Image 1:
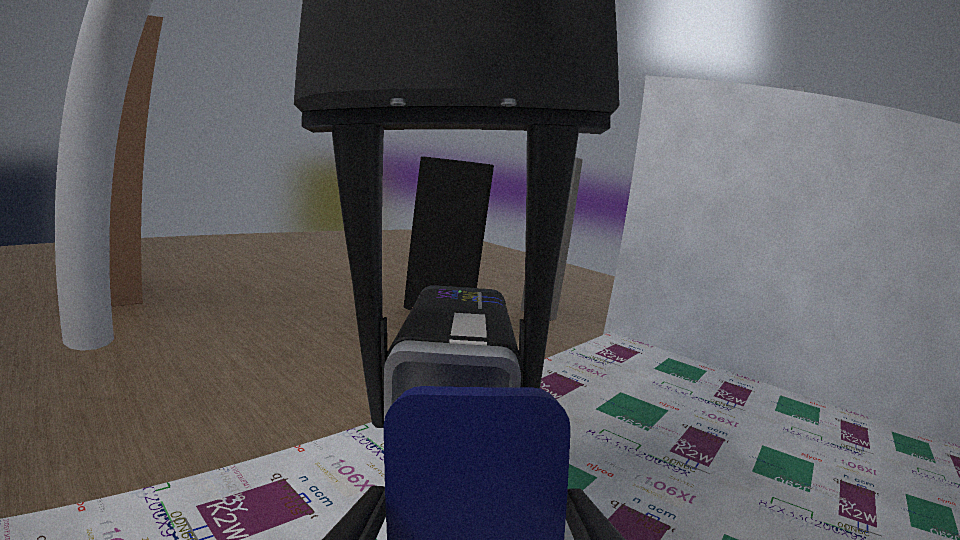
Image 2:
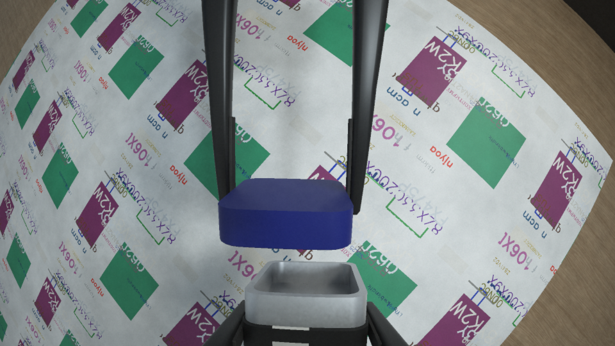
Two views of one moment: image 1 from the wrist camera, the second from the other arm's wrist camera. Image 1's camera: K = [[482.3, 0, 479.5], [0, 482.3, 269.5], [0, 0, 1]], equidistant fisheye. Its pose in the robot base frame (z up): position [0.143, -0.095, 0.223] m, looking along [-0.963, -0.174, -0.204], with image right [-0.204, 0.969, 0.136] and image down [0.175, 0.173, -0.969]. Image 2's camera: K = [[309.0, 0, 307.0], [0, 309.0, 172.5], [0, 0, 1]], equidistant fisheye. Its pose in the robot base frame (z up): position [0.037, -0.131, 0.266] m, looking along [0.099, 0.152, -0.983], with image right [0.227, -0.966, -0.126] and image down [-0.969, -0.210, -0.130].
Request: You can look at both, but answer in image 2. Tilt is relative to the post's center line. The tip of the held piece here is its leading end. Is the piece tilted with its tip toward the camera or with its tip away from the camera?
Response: It's tilted 13° with its tip away from the camera.

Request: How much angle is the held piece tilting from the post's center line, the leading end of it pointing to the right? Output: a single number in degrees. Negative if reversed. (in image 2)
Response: 0

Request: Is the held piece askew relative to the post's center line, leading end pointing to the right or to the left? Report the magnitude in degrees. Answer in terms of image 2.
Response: 0°

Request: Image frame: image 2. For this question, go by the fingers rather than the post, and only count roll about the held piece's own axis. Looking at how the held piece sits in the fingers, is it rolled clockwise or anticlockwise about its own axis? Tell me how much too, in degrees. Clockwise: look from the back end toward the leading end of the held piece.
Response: 0°

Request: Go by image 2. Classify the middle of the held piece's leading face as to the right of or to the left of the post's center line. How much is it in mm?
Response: 9 mm left

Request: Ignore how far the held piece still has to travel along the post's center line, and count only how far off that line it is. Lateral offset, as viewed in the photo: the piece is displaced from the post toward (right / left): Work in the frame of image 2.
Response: Left

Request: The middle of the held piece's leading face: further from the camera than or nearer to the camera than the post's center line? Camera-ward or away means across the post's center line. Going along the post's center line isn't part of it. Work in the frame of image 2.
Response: further

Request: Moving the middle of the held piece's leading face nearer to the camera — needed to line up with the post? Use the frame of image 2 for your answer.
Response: yes

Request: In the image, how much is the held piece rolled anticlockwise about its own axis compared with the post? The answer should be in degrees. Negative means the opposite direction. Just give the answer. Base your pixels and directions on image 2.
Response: 3

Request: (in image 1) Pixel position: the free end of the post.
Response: (449, 433)

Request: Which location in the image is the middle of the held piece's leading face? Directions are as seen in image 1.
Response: (476, 486)

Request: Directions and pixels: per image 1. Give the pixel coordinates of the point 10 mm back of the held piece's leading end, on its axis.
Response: (476, 499)

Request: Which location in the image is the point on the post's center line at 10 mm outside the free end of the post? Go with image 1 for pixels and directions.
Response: (447, 448)

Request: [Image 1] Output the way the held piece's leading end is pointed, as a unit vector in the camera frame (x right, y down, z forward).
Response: [0.00, 0.08, 1.00]

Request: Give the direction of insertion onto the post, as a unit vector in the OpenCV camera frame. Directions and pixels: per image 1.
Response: [-0.01, -0.15, 0.99]

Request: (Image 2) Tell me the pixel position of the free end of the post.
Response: (308, 275)

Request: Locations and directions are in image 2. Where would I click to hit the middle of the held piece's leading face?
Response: (288, 222)

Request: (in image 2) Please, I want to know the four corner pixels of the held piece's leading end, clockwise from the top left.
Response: (247, 202), (338, 205), (354, 250), (213, 245)

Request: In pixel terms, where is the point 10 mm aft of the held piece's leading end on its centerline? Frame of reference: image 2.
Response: (289, 199)

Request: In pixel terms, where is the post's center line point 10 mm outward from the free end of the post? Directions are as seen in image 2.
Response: (309, 252)

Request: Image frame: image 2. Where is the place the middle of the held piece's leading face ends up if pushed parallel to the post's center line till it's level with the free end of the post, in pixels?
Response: (288, 271)

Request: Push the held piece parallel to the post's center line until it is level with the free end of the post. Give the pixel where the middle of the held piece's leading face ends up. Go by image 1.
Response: (476, 450)
